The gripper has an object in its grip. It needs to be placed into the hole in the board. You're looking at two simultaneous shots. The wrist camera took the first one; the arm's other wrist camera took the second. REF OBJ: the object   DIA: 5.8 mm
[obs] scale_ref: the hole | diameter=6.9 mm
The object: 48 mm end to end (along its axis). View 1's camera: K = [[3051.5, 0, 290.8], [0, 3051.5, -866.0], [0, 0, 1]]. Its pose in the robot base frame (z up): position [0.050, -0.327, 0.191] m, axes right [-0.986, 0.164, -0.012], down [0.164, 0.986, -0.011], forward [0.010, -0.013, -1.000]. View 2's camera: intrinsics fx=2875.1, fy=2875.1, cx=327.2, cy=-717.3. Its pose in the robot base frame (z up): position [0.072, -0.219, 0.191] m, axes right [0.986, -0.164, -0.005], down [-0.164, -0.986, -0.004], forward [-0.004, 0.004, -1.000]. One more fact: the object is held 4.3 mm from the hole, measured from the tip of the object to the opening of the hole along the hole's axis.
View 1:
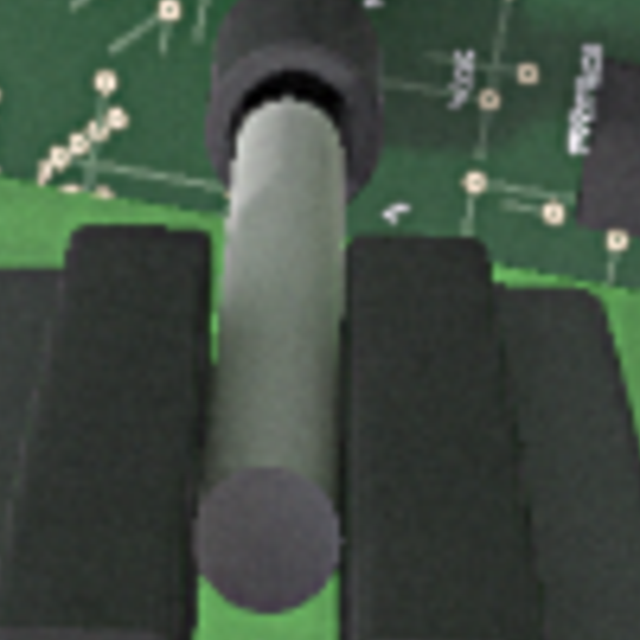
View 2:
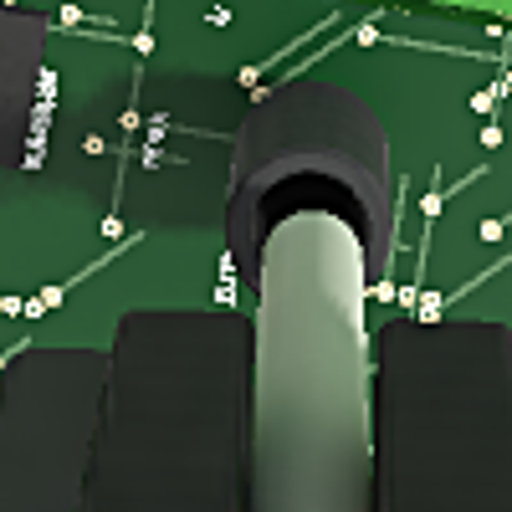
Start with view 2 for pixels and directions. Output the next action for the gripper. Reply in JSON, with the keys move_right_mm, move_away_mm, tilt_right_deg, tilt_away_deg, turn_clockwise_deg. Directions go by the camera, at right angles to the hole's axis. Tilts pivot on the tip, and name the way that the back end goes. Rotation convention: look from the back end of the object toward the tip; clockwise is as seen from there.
{"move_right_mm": -0.3, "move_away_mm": -0.3, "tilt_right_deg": 0, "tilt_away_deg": 0, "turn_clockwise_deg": 0}
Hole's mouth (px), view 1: (294, 133)
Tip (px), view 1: (288, 153)
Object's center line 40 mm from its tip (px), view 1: (271, 457)
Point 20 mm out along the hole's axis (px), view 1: (290, 261)
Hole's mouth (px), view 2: (308, 231)
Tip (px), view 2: (312, 260)
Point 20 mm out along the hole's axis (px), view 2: (304, 355)
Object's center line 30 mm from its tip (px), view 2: (309, 475)
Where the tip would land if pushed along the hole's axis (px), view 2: (313, 236)
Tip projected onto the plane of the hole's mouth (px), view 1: (289, 128)
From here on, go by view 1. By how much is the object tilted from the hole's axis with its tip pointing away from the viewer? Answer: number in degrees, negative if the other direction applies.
0.3
